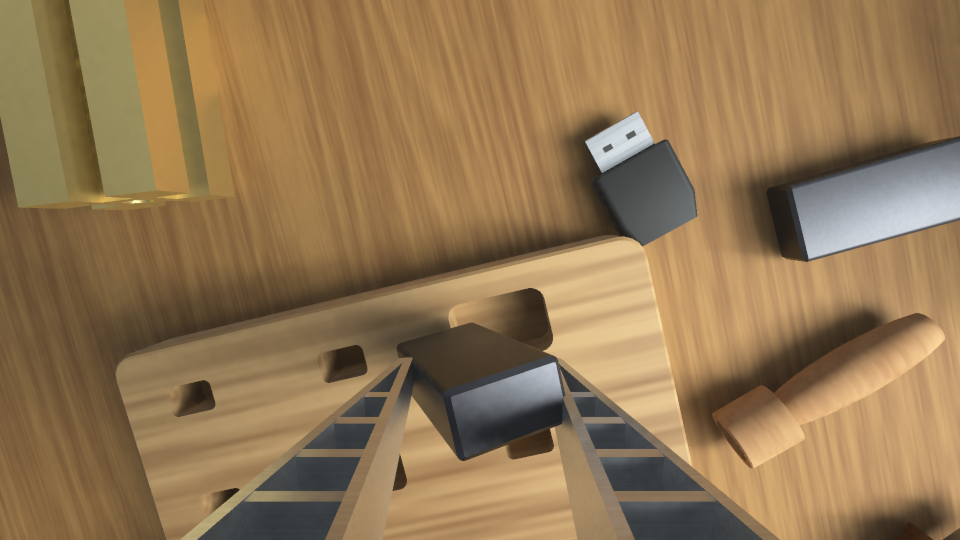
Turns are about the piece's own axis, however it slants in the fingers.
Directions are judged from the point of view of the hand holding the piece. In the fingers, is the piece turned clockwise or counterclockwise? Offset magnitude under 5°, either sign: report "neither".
Counterclockwise
